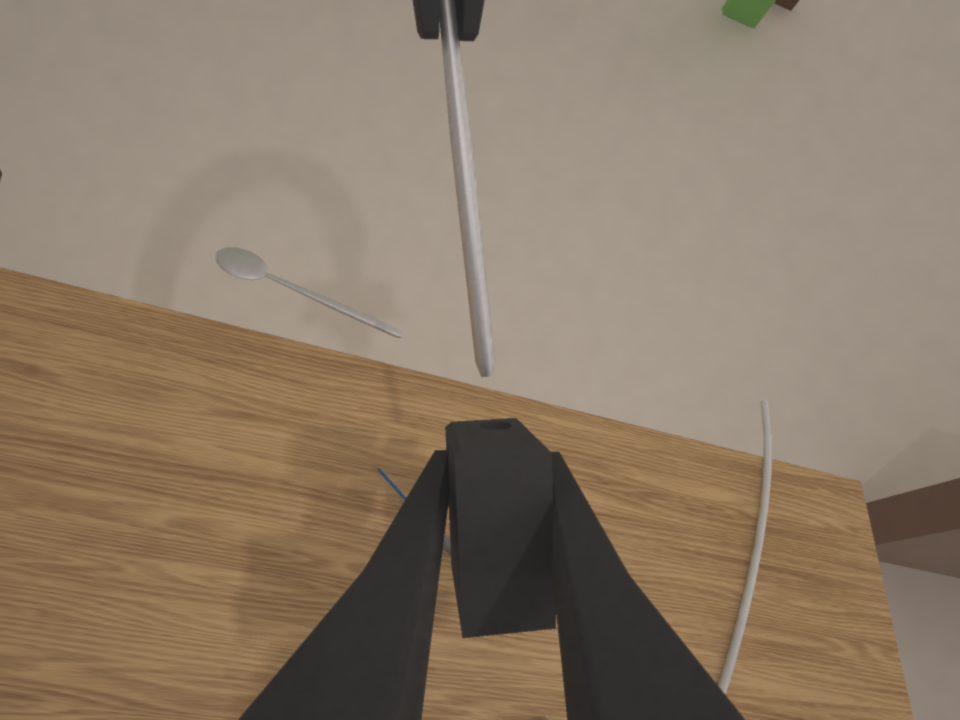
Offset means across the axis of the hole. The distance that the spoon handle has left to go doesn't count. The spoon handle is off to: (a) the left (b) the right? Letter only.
a
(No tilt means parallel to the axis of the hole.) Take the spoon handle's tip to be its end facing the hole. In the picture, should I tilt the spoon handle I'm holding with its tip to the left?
Yes
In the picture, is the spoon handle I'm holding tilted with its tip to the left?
No
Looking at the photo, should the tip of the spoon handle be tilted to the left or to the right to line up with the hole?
To the left.
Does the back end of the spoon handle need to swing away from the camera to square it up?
Yes
